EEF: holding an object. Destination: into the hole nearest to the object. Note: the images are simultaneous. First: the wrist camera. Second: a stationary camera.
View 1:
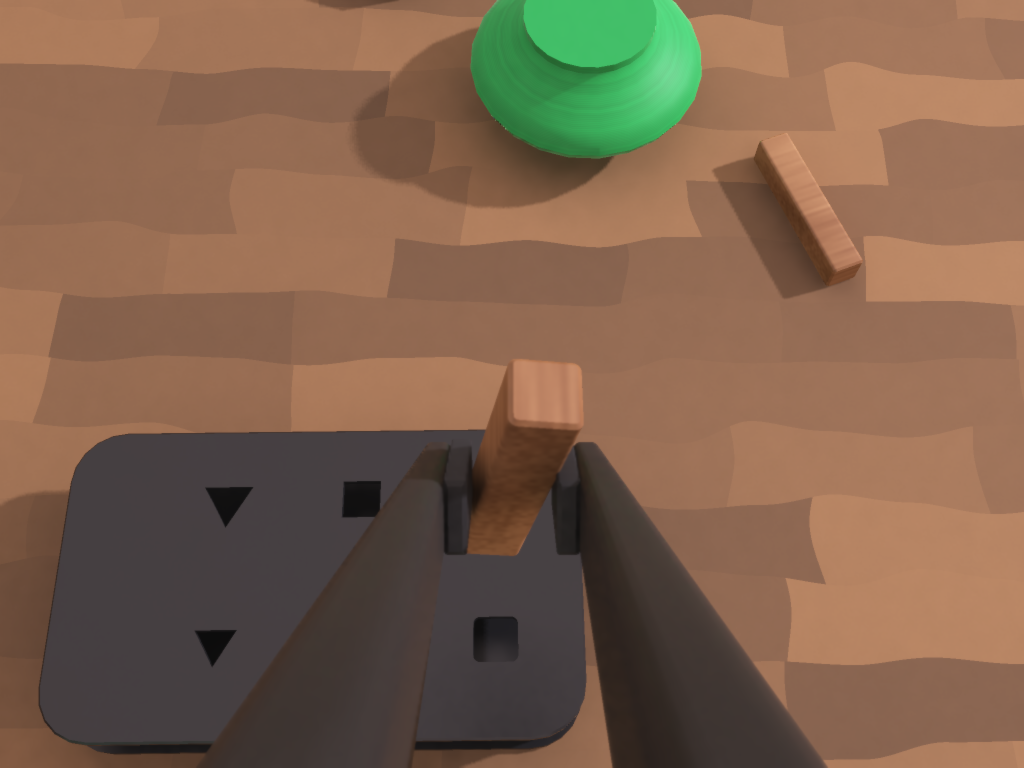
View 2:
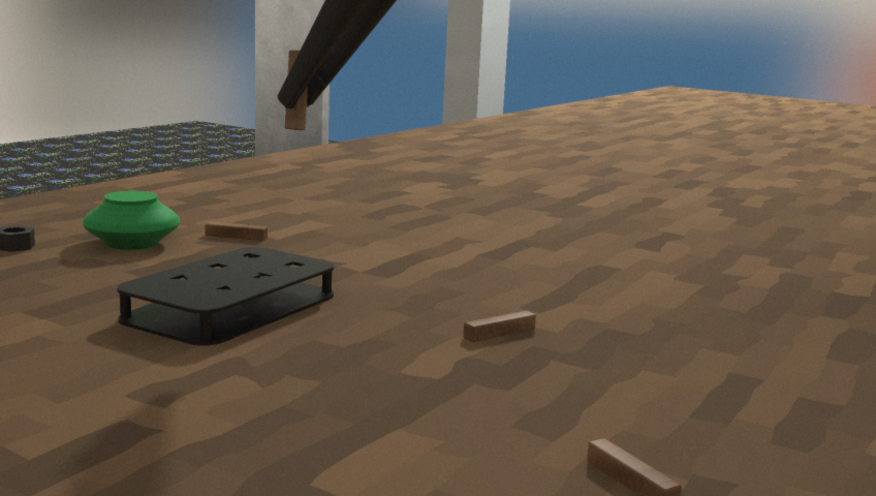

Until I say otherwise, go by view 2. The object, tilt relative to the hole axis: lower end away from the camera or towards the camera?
Towards
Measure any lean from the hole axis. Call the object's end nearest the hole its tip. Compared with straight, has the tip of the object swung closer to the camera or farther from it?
closer
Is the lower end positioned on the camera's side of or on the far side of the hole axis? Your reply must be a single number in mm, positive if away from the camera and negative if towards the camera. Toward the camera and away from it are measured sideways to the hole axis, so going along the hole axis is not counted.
+1
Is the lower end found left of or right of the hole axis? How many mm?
Left, 1 mm
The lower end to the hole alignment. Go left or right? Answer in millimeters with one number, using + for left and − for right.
-1
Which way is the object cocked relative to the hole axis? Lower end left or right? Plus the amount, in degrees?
Left, 3°
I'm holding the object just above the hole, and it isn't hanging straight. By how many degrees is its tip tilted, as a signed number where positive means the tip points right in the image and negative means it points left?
-3°
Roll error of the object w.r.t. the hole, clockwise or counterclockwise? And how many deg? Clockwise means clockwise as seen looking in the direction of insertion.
Clockwise, 1°
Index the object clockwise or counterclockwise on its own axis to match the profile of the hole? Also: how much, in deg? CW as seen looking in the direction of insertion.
Counterclockwise, 1°
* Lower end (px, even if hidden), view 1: (489, 527)
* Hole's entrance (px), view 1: (495, 639)
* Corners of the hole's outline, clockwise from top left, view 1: (473, 616), (517, 616), (518, 661), (473, 662)
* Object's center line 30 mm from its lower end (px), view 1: (531, 428)
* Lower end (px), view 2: (294, 129)
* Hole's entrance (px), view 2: (294, 264)
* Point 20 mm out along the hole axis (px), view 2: (294, 226)
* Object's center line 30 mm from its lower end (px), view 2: (298, 68)
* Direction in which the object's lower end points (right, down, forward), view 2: [-0.07, 0.99, 0.08]
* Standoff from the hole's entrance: 69 mm
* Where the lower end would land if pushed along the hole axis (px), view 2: (293, 264)
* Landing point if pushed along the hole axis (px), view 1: (496, 635)
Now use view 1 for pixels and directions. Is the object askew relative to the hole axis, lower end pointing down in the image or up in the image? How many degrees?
Down, 4°
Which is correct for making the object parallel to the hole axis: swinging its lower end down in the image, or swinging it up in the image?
Up
